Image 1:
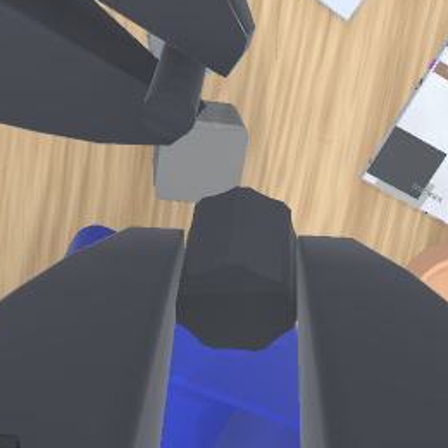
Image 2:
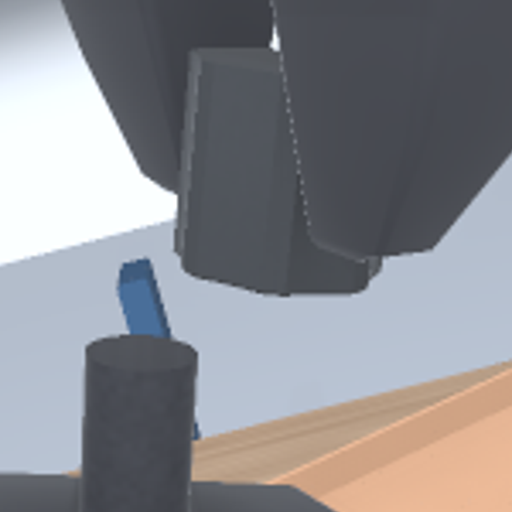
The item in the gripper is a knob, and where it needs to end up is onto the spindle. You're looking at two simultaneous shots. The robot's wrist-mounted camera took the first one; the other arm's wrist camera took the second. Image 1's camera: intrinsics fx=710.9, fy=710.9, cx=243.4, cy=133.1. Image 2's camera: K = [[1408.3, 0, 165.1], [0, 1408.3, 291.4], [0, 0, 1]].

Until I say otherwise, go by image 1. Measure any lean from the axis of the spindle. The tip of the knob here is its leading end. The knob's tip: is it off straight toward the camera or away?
Toward, by 2°.
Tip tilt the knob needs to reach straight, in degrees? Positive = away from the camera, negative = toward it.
+2°
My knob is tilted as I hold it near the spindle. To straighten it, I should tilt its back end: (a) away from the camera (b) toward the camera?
b
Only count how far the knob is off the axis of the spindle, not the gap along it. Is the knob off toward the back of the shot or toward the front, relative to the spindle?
Toward the back
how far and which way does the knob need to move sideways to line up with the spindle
11.8 mm left
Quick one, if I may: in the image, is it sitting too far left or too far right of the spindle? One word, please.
right
